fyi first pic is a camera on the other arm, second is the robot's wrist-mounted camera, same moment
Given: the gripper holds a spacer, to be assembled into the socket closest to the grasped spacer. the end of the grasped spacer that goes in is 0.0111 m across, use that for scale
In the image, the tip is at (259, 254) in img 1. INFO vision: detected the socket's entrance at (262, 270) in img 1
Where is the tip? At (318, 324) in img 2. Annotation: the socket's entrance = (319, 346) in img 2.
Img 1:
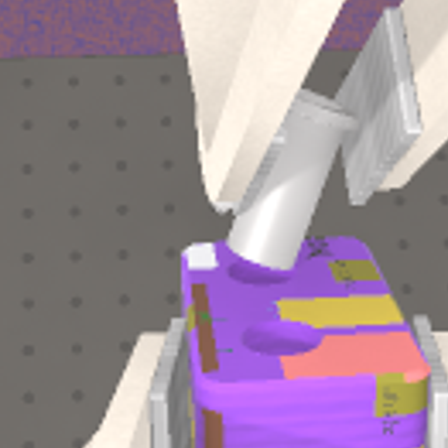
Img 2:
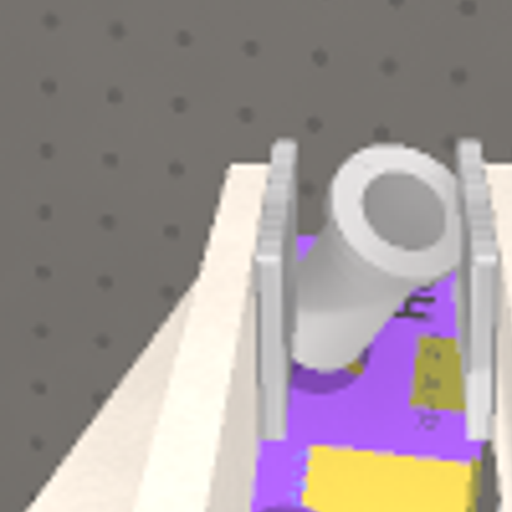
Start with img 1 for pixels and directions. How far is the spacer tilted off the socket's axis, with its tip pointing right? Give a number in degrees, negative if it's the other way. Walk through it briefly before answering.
Tip at (259, 254)
20 mm back along its center line: (303, 134)
If it were straight, that would be at (258, 130)
The difference has a component of 45.1 px right
At about 6.62 px/mm, that's 45.1 / 6.62 = 6.8 mm
Its rear end leans asin(6.8 / 20) = 20° that way, so its tip points left
Answer: -20

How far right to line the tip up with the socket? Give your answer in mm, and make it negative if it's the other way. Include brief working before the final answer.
Tip at (259, 254), socket at (262, 270)
Gap along the axis ≈ 2.1 mm
Pushed straight in, it lands at (260, 266)
Its miss has a component of 2.7 px left
Scale that way ≈ 6.32 px/mm
Offset = 2.7 / 6.32 = 0.4 mm
Answer: 0.4

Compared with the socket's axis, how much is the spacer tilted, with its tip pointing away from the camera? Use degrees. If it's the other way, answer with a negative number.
-6
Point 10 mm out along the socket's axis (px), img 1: (262, 210)
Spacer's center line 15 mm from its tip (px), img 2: (366, 261)
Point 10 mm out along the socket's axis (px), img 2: (316, 305)
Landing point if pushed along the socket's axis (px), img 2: (319, 333)
